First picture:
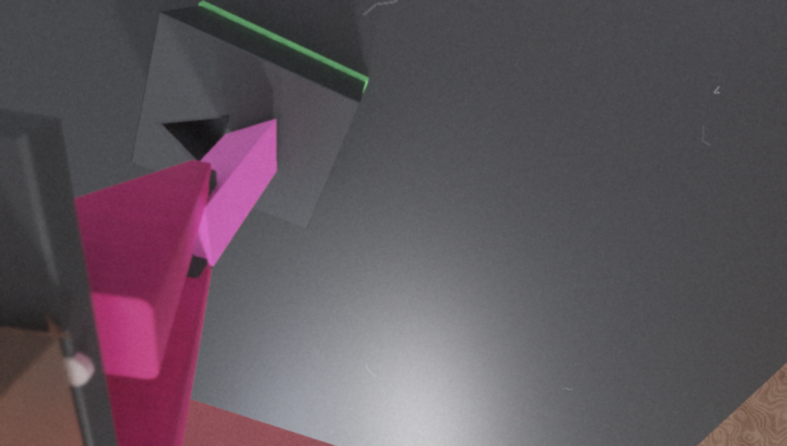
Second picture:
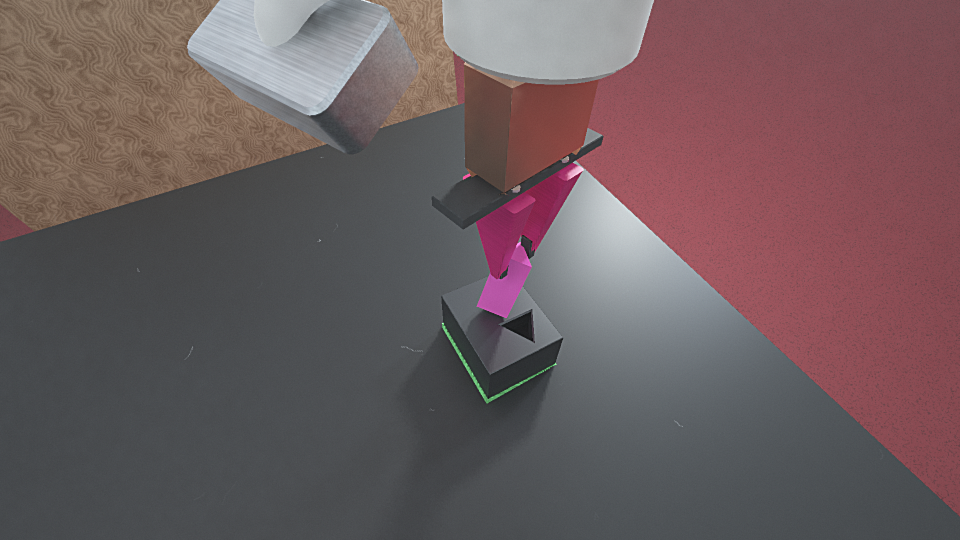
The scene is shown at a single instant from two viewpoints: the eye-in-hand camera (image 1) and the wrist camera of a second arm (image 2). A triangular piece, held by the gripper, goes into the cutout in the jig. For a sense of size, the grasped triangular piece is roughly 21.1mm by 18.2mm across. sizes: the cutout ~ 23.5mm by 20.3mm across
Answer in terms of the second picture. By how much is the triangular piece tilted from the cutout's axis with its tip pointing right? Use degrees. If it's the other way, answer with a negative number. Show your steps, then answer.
Tip at [493, 305]
30 mm back along its center line: [507, 275]
If it were straight, that would be at [496, 276]
The difference has a component of 10.9 px right
At about 1.63 px/mm, that's 10.9 / 1.63 = 6.7 mm
Its back end leans asin(6.7 / 30) = 13° that way, so its tip points left
Answer: -13

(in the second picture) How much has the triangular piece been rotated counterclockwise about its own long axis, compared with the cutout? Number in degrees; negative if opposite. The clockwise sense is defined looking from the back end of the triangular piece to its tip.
14

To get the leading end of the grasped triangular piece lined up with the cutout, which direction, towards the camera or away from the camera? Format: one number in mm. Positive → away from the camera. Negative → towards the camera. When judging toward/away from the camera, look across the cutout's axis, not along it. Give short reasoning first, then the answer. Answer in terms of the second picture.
The second picture: tip at [493, 305], cutout at [521, 325]
The first picture: tip at [259, 142], cutout at [198, 140]
Let g be the gap along the axis, d the offset away from the second picture's camera, and s the offset to the right in the second picture
s ≈ -19.6 mm
In the second picture it looks 9.3 mm out along the axis: 0.56 g + 0.82 d + 0.05 s = 9.3
In the first picture it looks 13.0 mm across the axis (down is positive): 0.99 d - 0.14 s = 13.0
Solving: g = 3.2 mm, d = 10.4 mm
Answer: -10.4

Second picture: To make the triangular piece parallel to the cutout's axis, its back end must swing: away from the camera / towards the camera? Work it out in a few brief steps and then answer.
Tip at [493, 305]
30 mm back along its center line: [507, 275]
If it were straight, that would be at [496, 276]
The difference has a component of 3.0 px away from the camera
At about 1.24 px/mm, that's 3.0 / 1.24 = 2.4 mm
Its back end leans asin(2.4 / 30) = 5° that way, so its tip points towards the camera
Answer: towards

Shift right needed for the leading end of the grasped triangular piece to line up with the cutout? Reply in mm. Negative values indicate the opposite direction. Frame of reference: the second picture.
19.6

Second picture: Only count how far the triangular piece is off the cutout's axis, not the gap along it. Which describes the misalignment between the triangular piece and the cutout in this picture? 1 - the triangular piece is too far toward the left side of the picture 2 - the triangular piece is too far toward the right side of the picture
1
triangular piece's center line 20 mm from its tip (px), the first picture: [234, 173]
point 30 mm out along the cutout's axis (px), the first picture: [160, 172]
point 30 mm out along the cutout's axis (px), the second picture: [526, 297]
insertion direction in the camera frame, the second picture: [-0.03, 0.65, 0.76]
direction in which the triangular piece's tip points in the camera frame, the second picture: [-0.26, 0.67, 0.70]
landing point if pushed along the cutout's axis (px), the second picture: [493, 308]
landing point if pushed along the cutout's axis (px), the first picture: [261, 139]
